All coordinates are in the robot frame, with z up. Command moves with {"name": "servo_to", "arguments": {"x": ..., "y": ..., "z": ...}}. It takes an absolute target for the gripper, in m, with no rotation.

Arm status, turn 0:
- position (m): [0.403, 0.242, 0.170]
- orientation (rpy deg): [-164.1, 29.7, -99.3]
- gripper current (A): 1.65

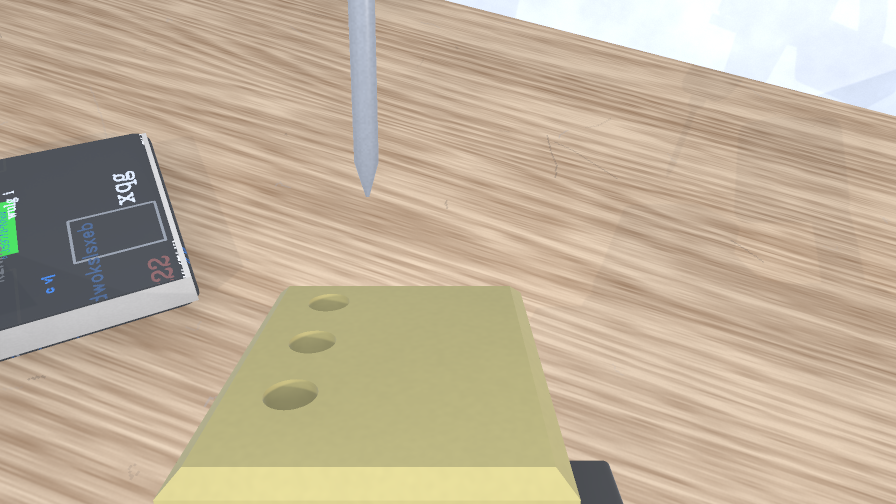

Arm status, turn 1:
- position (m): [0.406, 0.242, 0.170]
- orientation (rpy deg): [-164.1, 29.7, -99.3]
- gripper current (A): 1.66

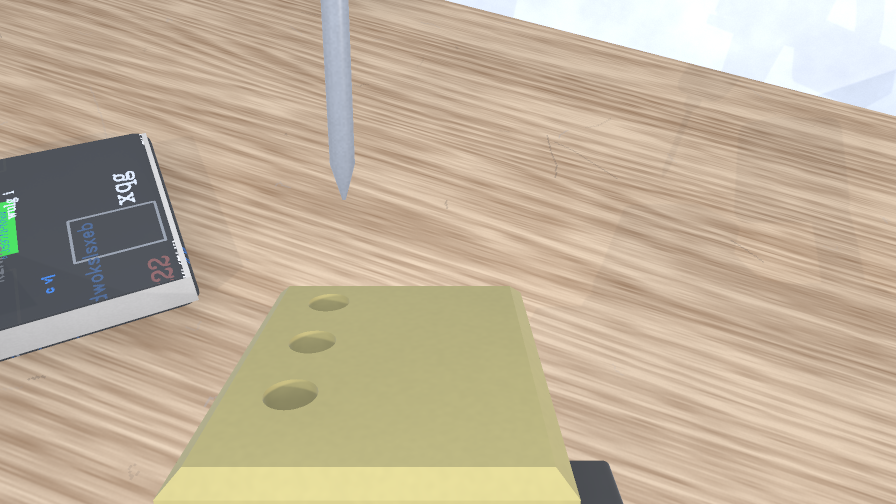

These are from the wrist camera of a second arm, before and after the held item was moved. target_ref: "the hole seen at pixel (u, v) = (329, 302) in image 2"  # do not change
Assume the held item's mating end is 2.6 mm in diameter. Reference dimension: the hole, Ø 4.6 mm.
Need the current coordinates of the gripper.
[0.406, 0.242, 0.170]
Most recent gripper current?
1.66 A
